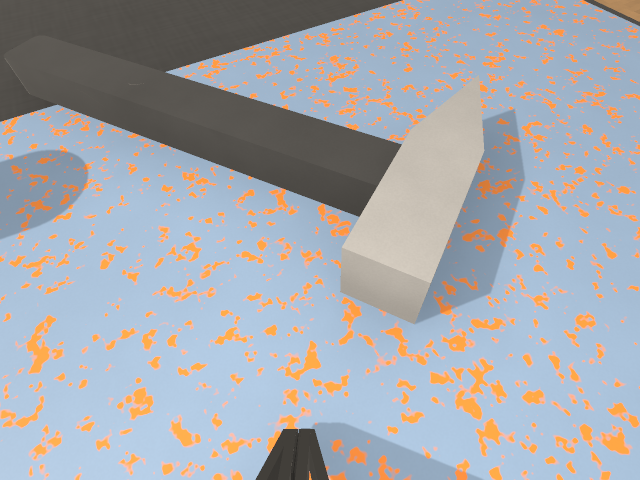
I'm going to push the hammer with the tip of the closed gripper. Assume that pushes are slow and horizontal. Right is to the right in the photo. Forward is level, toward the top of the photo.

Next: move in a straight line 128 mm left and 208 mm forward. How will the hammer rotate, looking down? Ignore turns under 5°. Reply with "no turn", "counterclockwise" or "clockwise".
clockwise
